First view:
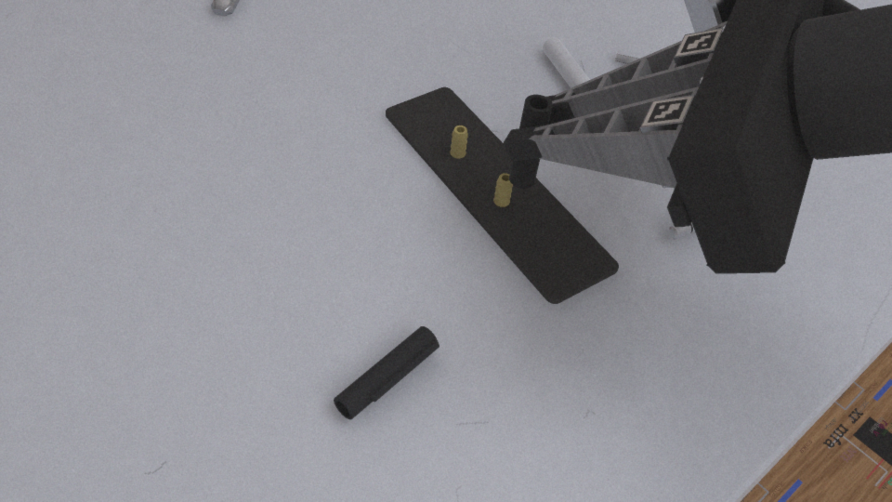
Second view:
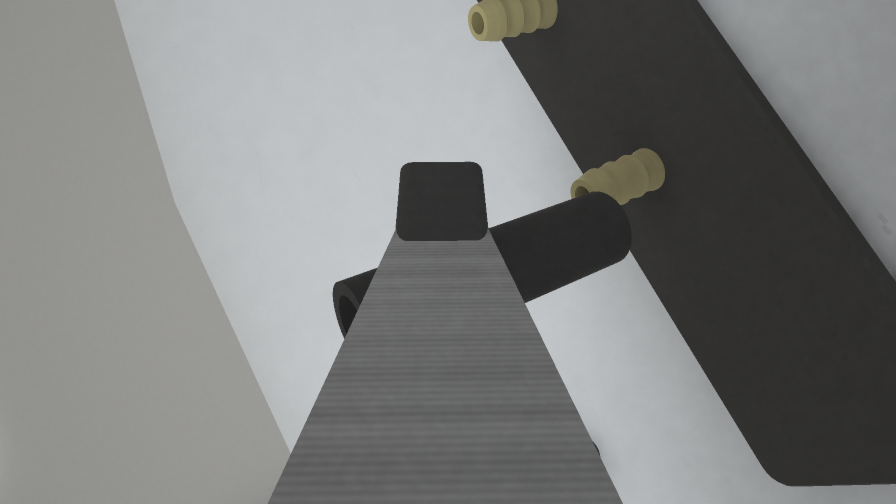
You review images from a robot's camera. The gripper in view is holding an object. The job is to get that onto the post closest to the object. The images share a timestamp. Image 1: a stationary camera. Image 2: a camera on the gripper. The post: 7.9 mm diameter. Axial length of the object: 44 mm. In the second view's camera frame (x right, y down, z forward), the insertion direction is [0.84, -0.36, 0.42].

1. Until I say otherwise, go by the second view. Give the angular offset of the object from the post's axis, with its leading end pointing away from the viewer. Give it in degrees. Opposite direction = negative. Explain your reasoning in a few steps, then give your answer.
Leading end at (603, 227)
10 mm back along its center line: (556, 246)
If it were straight, that would be at (555, 249)
The difference has a component of 2.0 px toward the viewer
At about 3.74 px/mm, that's 2.0 / 3.74 = 0.5 mm
Its back end leans asin(0.5 / 10) = 3° that way, so its leading end points away from the viewer
Answer: +3
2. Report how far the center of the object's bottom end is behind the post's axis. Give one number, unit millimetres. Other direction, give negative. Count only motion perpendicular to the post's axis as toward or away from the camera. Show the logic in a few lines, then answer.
The second view: leading end at (603, 227), post at (583, 197)
The first view: leading end at (521, 180), post at (505, 178)
Let g be the gap along the axis, d the offset away from the second view's camera, and s the offset downward in the second view
s ≈ 5.9 mm
In the second view it looks -1.1 mm out along the axis: 0.79 g + 0.62 d - 0.02 s = -1.1
In the first view it looks 0.3 mm out along the axis: 0.71 g - 0.38 d - 0.59 s = 0.3
Solving: g = 2.7 mm, d = -5.0 mm
Answer: -5.0
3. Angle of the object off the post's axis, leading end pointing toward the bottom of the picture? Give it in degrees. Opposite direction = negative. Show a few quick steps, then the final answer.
Leading end at (603, 227)
10 mm back along its center line: (556, 246)
If it were straight, that would be at (555, 249)
The difference has a component of 3.1 px toward the top of the picture
At about 6.62 px/mm, that's 3.1 / 6.62 = 0.5 mm
Its back end leans asin(0.5 / 10) = 3° that way, so its leading end points toward the bottom of the picture
Answer: +3
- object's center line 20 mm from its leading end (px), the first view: (529, 146)
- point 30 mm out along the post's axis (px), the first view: (514, 129)
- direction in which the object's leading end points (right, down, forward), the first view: [-0.10, 0.68, 0.72]
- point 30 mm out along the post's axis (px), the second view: (431, 261)
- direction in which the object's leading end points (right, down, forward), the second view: [0.83, -0.30, 0.46]
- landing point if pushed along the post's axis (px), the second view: (615, 221)
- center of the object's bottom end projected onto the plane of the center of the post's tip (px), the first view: (521, 184)
